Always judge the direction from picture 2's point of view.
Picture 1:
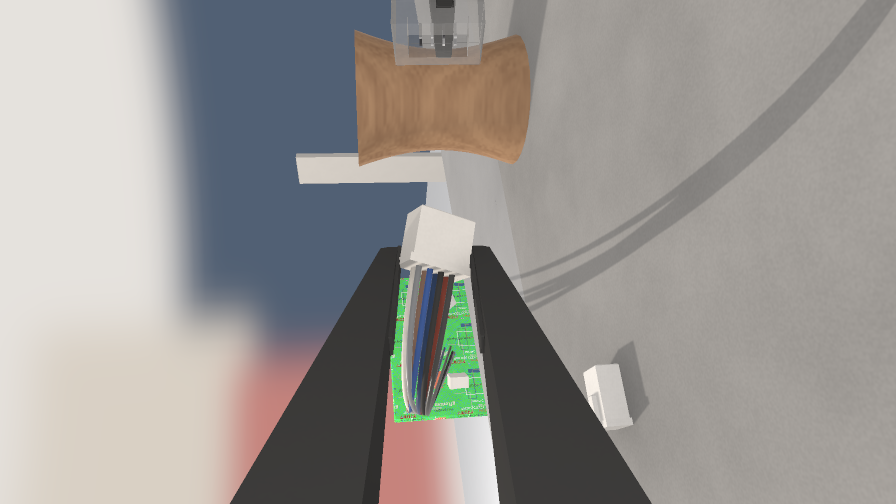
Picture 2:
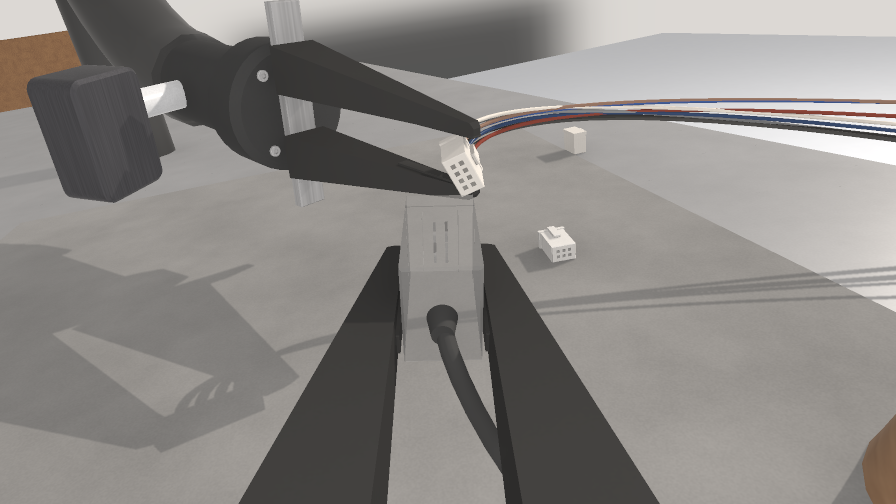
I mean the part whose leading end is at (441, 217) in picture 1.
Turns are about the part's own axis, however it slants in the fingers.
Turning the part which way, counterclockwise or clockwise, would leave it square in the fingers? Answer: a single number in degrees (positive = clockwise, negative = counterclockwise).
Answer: 27
